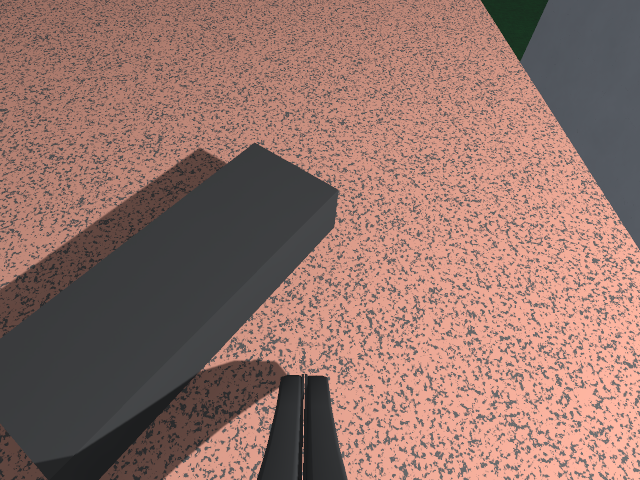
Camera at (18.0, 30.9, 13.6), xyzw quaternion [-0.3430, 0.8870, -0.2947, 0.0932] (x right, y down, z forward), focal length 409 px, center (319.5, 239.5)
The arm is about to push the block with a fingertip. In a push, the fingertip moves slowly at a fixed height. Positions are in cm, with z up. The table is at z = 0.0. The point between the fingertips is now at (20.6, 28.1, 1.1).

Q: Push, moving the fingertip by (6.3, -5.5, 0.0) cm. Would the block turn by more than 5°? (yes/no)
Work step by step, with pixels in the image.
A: The push goes from (304, 381) to (283, 181).
In the image, it goes mostly up.
The center of mass is at (187, 283).
The push's line passes right of the center of mass.
Pushing up, right of the center of mass, turns it counterclockwise.
Answer: yes

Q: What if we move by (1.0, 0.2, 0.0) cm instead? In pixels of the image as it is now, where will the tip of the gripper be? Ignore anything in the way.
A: (277, 365)

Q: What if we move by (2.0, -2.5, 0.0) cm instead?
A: (311, 289)
